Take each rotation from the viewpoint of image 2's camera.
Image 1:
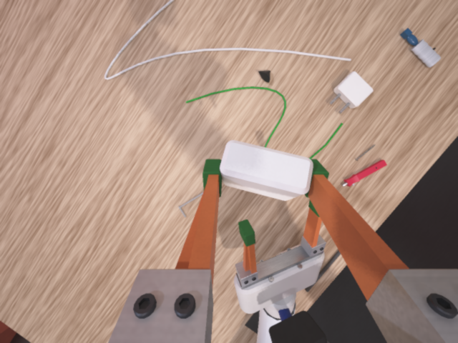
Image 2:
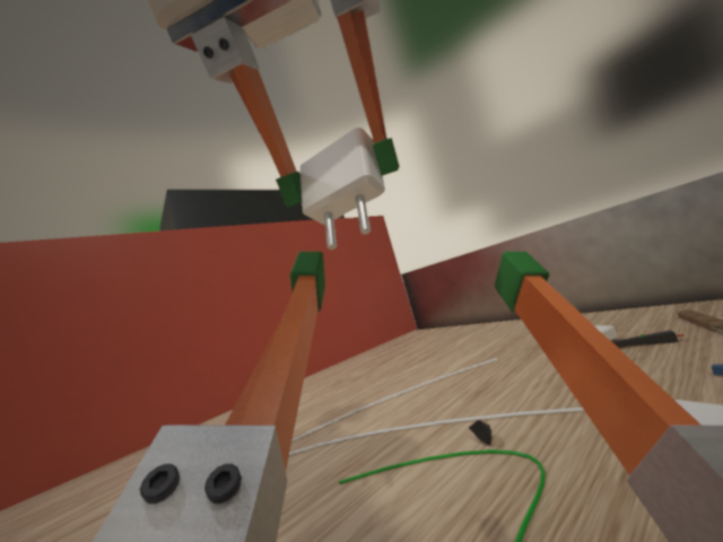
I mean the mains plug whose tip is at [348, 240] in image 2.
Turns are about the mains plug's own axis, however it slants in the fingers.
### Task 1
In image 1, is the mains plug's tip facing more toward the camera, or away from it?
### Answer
Away

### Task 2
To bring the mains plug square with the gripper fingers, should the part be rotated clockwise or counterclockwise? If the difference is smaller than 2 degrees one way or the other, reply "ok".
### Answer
Clockwise
